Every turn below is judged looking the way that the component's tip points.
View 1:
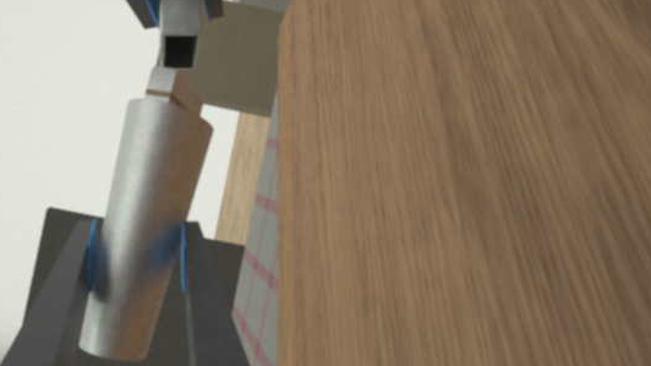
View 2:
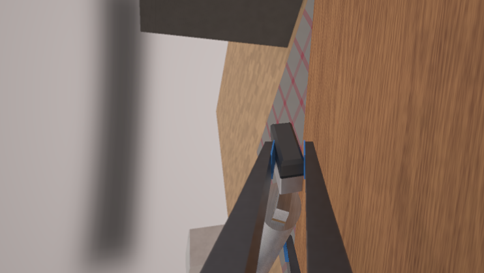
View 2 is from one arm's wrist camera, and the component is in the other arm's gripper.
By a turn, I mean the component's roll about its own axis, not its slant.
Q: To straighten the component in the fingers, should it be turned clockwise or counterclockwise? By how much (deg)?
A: Clockwise, 20.3 deg
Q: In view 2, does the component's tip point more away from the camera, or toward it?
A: Toward
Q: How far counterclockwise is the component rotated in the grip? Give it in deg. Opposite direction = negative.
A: 20.3
